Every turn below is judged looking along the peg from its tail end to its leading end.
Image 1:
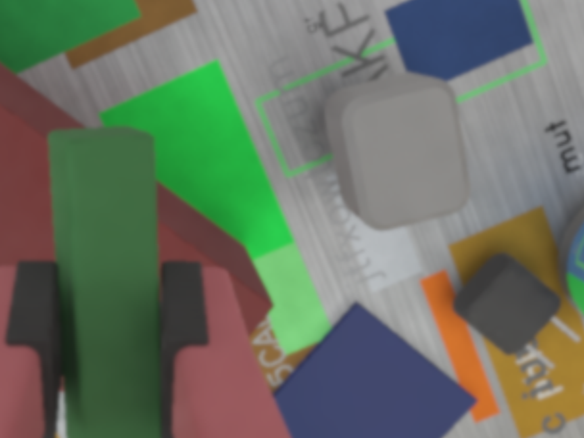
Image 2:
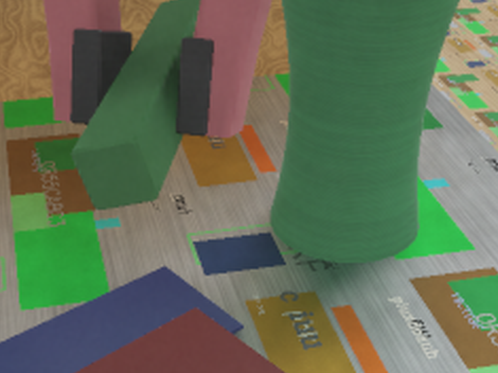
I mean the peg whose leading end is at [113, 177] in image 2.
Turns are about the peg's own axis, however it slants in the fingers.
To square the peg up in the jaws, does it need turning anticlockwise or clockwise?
Anticlockwise
